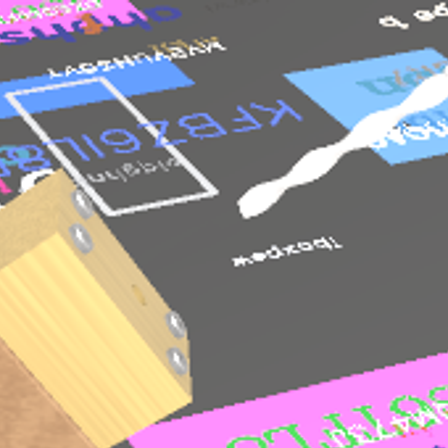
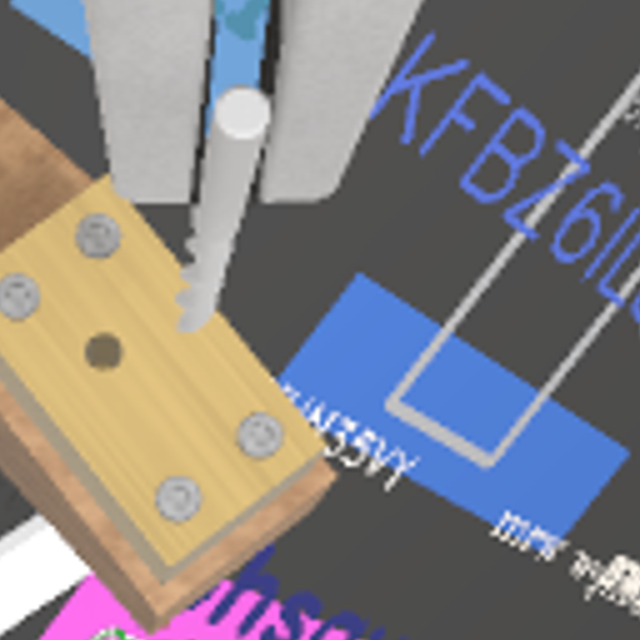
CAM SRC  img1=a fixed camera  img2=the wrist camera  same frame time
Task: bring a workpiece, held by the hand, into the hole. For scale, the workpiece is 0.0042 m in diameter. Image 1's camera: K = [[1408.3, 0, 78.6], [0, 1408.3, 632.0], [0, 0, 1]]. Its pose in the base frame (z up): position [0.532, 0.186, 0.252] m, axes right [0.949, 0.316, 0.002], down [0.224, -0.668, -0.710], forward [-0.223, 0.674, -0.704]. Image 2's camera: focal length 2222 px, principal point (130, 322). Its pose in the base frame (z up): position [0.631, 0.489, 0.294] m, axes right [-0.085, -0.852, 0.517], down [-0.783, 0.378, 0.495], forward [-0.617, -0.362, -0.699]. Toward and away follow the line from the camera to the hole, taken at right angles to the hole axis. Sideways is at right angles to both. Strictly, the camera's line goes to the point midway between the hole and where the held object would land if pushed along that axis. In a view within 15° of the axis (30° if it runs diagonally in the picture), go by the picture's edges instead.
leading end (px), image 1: (241, 209)
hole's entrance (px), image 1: (139, 295)
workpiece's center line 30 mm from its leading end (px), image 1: (405, 108)
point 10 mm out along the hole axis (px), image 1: (186, 266)
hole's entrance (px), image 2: (104, 352)
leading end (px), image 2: (191, 317)
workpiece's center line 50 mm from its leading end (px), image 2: (225, 179)
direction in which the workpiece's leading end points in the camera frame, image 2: [-0.03, 0.22, 0.97]
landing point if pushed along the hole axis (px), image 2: (179, 366)
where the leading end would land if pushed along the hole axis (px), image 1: (118, 285)
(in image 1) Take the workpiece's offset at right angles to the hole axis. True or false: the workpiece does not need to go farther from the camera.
False
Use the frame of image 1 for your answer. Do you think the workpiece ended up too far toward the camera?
Yes
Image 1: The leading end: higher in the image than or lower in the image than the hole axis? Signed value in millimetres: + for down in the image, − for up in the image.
-3.2
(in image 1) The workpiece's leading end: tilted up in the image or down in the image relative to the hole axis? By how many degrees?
0°
